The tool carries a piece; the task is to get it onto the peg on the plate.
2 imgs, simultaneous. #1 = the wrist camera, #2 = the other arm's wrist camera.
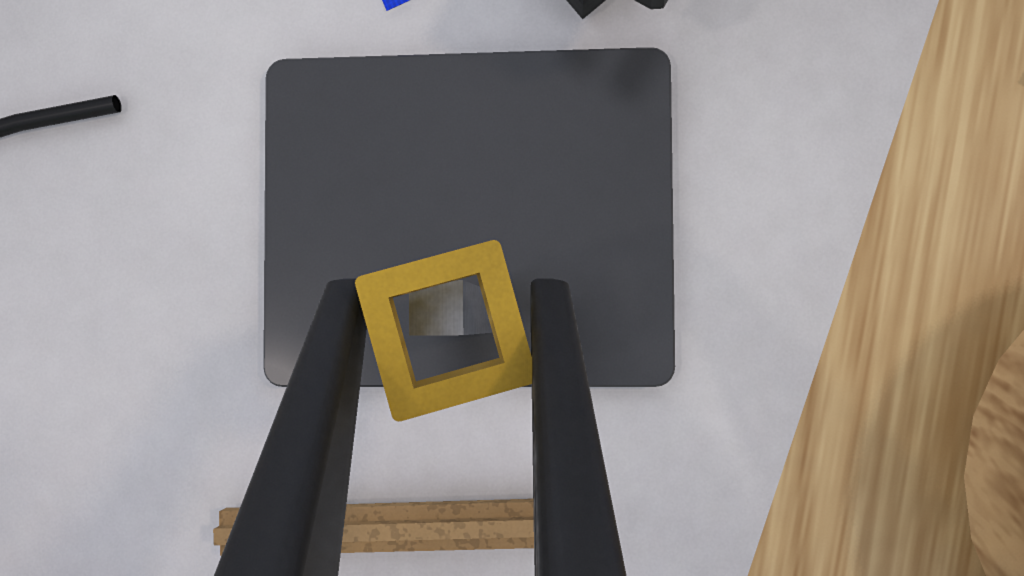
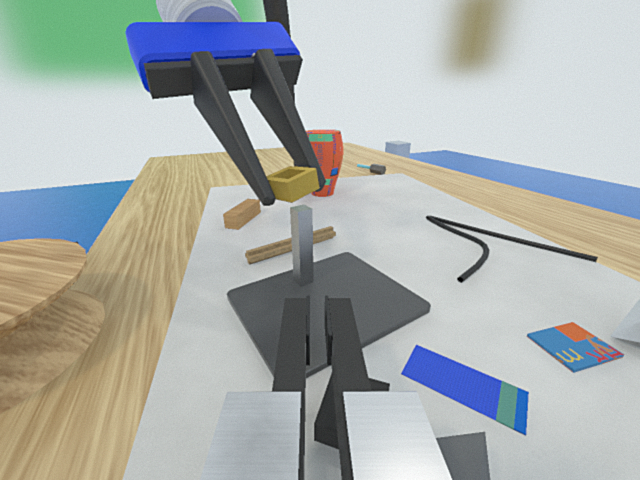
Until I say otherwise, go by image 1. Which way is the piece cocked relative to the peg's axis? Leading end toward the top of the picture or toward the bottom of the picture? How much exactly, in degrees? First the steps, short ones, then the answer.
Leading end at [446, 327]
10 mm back along its center line: [446, 329]
If it were straight, that would be at [436, 328]
The difference has a component of 1.8 px toward the bottom of the picture
At about 6.3 px/mm, that's 1.8 / 6.3 = 0.3 mm
Its rear end leans asin(0.3 / 10) = 2° that way, so its leading end points toward the top of the picture
Answer: up, 2 deg
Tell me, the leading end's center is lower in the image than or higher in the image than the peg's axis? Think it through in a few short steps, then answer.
Leading end at [446, 327], peg at [435, 307]
Gap along the axis ≈ 9.2 mm
Pushed straight on, it lands at [454, 327]
Its miss has a component of 19.8 px toward the bottom of the picture
Scale that way ≈ 5.5 px/mm
Offset = 19.8 / 5.5 = 3.6 mm
Answer: lower
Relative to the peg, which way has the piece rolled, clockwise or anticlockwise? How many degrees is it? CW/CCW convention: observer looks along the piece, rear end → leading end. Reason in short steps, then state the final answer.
Across its leading end, its midline runs from [379, 346] to [512, 309]
Matched to the peg, that would run from [376, 328] to [515, 327]
So it's rolled about 15° anticlockwise
Answer: anticlockwise, 15 deg
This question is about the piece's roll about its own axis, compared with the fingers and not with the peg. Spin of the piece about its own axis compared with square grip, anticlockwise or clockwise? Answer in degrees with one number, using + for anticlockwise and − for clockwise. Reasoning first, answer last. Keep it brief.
Across its leading end, its midline runs from [379, 346] to [512, 309]
Square in the fingers, that would run from [376, 328] to [515, 327]
So it's rolled about 15° anticlockwise
Answer: 15
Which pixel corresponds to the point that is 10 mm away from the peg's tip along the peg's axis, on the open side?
[426, 306]
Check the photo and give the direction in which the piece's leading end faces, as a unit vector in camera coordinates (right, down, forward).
[-0.08, 0.01, 1.00]
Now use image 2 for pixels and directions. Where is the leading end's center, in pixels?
[292, 192]
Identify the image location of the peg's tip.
[301, 208]
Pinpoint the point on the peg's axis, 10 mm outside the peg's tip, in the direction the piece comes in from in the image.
[300, 192]
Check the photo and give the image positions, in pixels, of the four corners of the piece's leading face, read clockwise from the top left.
[265, 197], [293, 184], [320, 188], [292, 203]
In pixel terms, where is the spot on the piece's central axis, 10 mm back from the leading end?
[289, 176]
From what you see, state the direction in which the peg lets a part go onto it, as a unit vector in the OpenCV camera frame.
[0.02, 0.91, 0.41]
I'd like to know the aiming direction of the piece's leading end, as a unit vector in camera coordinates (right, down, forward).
[0.17, 0.87, 0.46]
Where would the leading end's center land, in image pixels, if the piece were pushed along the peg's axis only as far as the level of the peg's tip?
[293, 207]
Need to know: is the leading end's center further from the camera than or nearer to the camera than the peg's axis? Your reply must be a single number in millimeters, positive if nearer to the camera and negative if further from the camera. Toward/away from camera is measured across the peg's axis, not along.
-1.6
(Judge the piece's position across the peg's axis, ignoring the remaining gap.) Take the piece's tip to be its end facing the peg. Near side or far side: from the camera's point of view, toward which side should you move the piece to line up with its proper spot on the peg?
Near side
